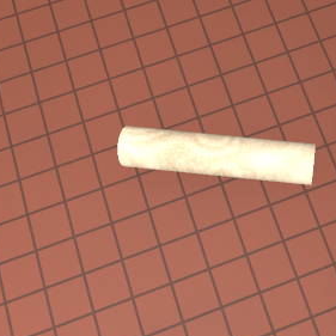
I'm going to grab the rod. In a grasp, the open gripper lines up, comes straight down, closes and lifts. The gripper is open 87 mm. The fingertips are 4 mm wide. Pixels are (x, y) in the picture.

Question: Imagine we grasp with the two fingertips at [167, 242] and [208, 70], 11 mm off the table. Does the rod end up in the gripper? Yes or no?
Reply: Yes
